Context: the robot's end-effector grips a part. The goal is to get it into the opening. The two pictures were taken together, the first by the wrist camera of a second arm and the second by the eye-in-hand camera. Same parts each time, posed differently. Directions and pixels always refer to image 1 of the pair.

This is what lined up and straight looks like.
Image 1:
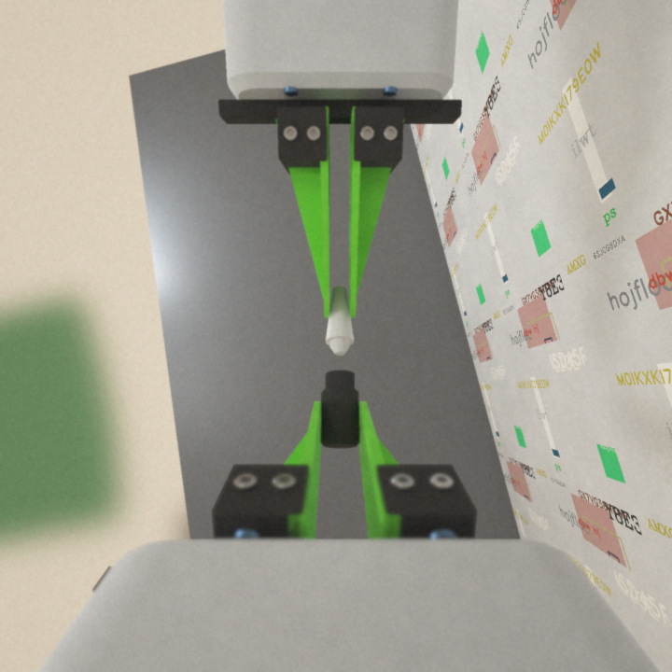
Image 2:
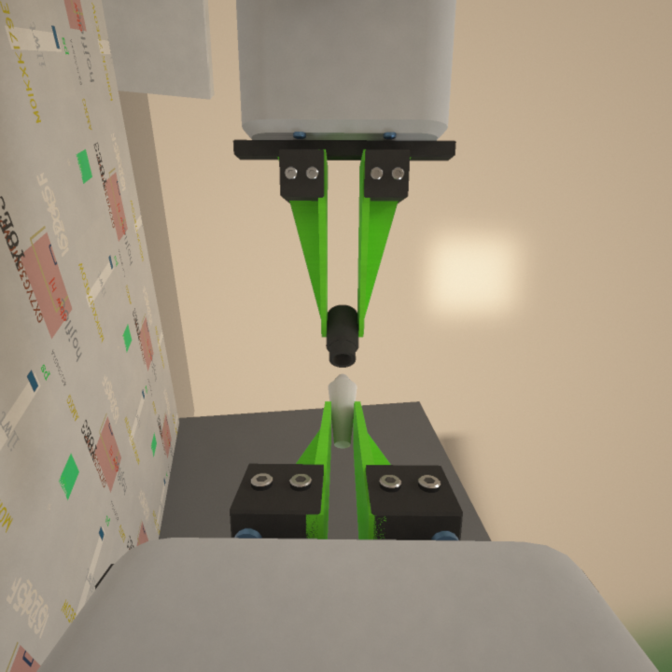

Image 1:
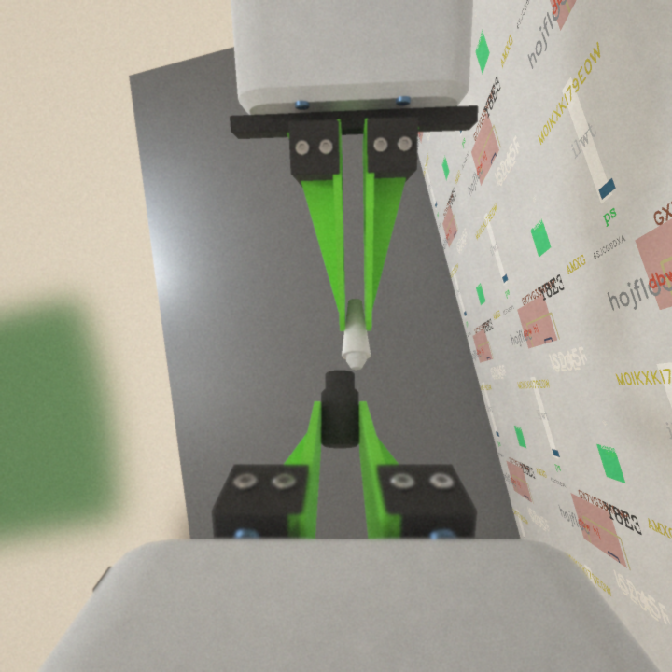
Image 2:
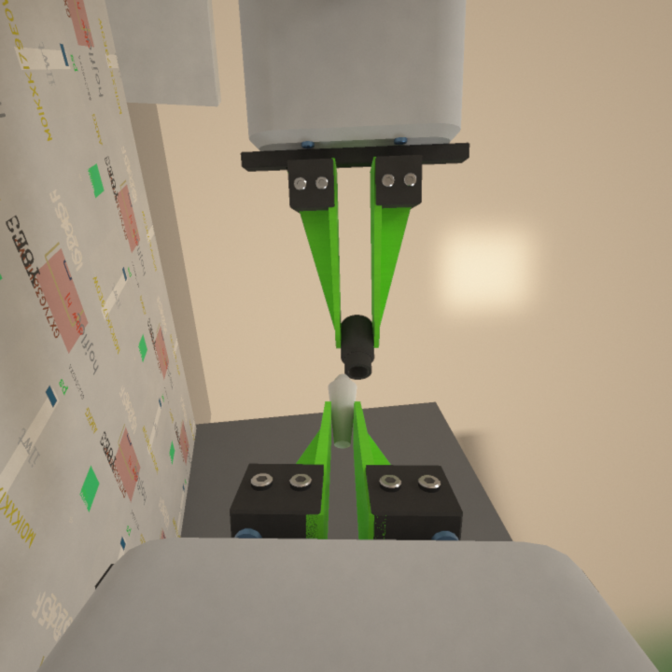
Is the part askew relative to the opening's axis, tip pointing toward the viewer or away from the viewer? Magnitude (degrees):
0 degrees

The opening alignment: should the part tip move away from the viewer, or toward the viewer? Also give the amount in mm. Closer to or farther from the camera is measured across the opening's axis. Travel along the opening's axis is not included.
away, 0.1 mm
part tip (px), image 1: [356, 368]
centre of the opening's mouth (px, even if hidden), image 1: [339, 374]
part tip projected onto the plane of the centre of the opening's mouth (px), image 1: [356, 374]

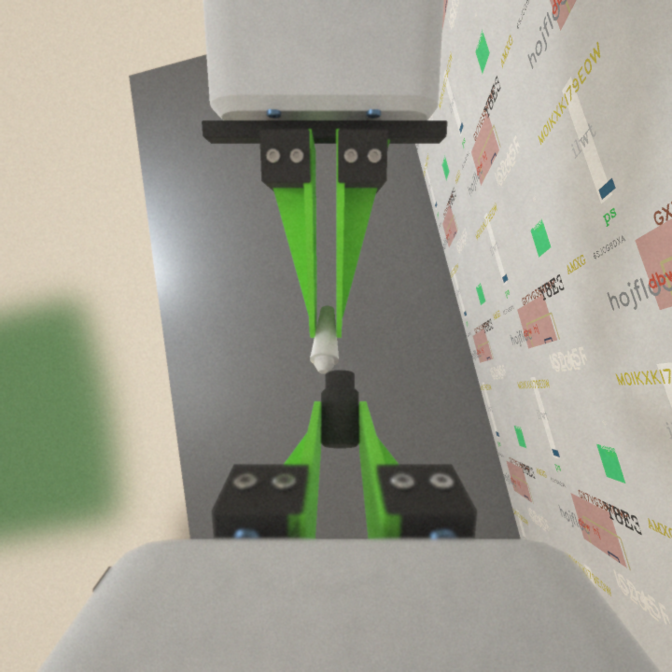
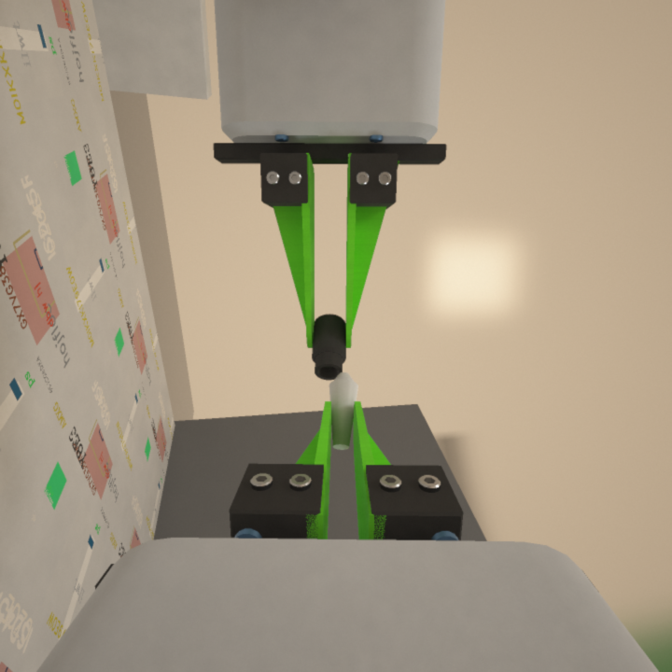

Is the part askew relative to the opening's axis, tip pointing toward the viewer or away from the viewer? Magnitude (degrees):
toward, 7 degrees
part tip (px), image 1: [323, 371]
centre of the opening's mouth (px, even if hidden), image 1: [339, 374]
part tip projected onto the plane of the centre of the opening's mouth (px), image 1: [323, 374]

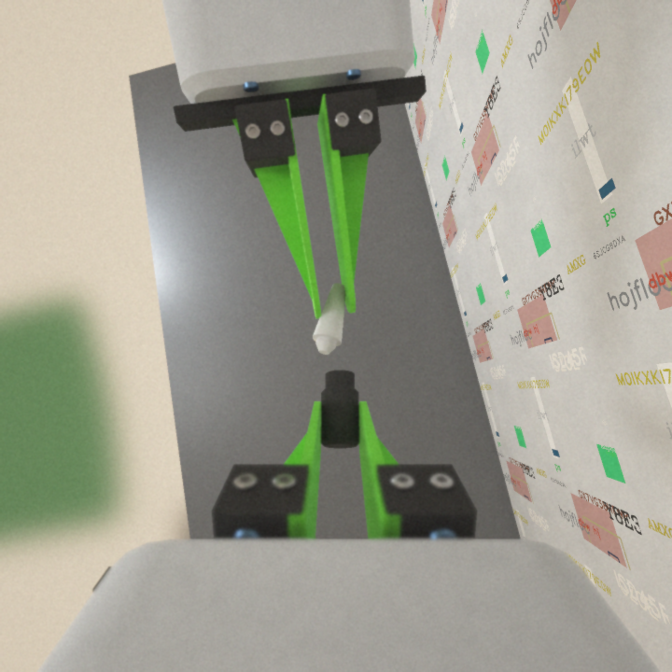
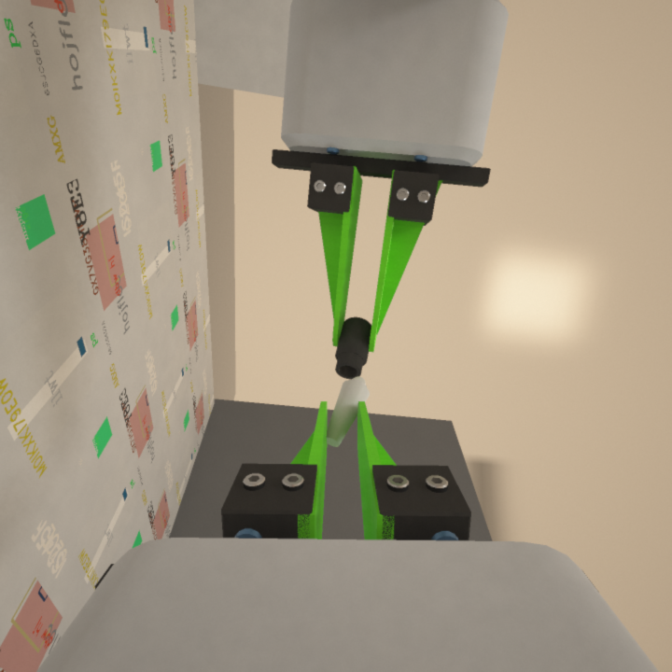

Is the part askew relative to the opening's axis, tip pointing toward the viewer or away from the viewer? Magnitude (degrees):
0 degrees

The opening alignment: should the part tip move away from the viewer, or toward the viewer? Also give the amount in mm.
away, 5.4 mm
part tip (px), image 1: [324, 352]
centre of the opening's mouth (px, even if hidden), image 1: [339, 374]
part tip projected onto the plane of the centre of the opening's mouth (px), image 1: [323, 370]
